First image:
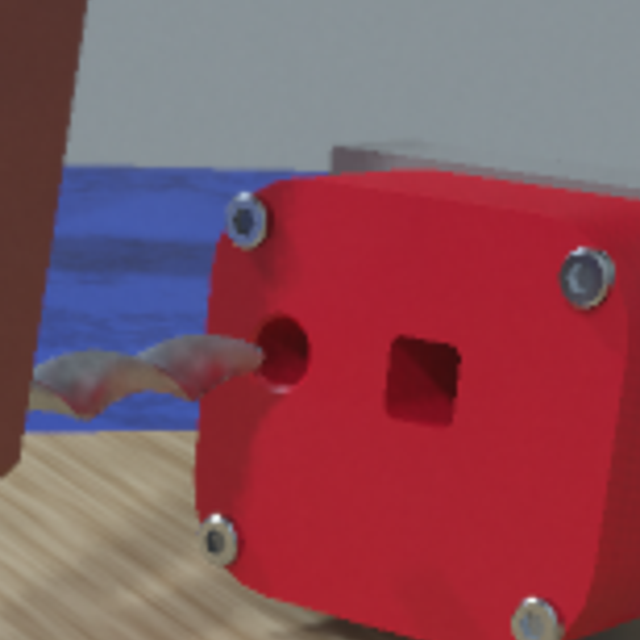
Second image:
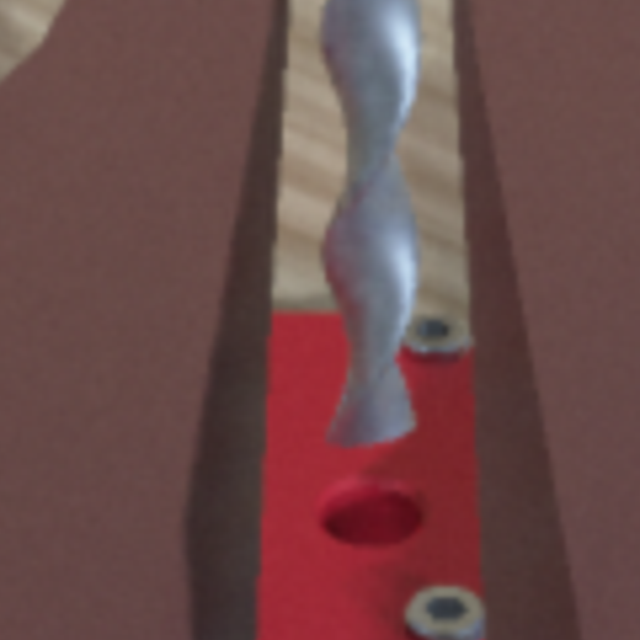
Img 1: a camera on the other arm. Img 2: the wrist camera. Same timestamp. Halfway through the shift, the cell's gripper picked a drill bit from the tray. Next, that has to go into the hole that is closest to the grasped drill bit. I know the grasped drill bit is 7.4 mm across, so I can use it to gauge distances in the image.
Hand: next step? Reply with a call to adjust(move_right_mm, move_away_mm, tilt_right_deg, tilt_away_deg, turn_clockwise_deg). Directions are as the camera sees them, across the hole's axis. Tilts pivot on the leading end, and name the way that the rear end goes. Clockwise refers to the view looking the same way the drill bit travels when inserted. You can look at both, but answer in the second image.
adjust(0.1, -0.1, 0, 0, 0)
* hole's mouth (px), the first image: (279, 353)
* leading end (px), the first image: (238, 361)
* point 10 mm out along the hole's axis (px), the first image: (226, 361)
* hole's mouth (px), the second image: (371, 510)
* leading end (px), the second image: (370, 431)
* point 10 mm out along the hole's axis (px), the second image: (371, 411)
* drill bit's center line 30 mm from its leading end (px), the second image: (370, 95)
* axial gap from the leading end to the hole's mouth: 7.9 mm
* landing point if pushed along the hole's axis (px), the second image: (370, 509)
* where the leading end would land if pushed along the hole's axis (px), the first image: (279, 354)
